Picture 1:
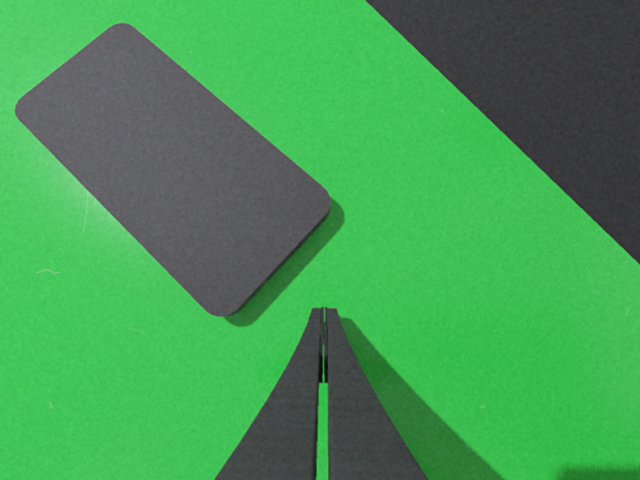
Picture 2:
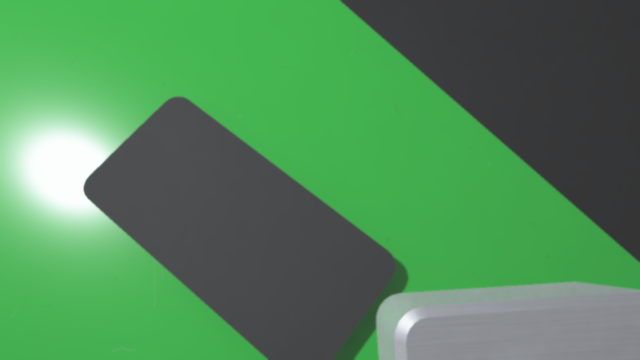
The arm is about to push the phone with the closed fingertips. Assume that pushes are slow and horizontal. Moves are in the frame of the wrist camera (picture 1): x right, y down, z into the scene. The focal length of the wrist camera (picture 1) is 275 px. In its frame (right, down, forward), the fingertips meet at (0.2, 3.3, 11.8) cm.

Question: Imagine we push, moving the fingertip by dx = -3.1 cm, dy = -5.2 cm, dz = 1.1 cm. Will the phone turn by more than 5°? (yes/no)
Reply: yes
